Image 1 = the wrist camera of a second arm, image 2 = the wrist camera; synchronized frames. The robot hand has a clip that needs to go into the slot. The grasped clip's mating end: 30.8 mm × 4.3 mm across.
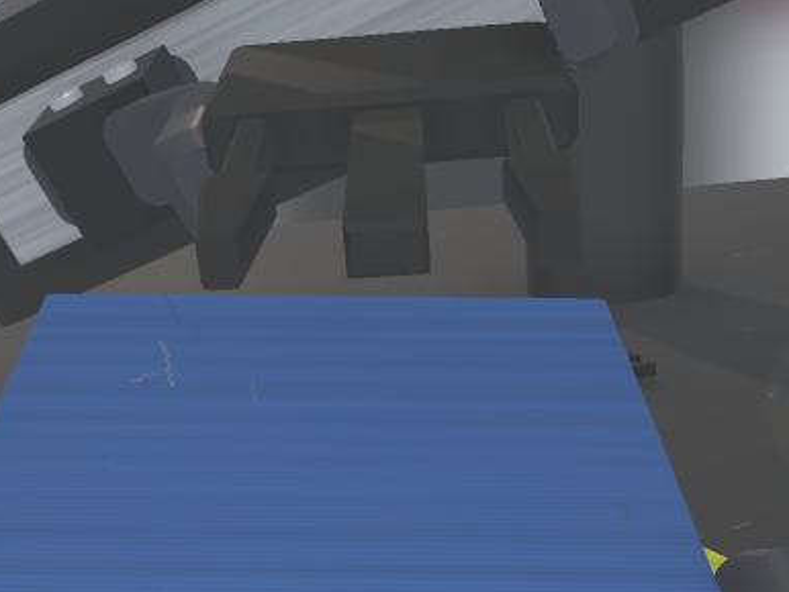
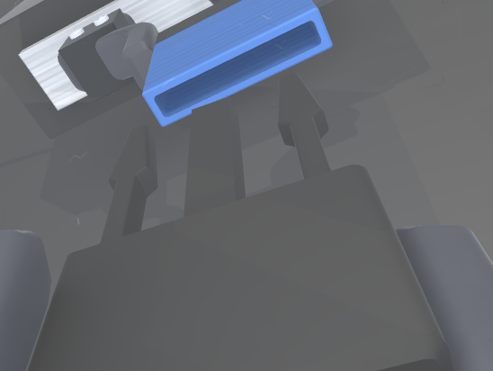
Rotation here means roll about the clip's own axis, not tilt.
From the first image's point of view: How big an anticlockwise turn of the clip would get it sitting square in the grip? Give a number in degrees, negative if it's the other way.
21
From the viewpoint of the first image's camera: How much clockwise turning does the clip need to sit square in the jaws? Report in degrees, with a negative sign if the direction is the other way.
-21
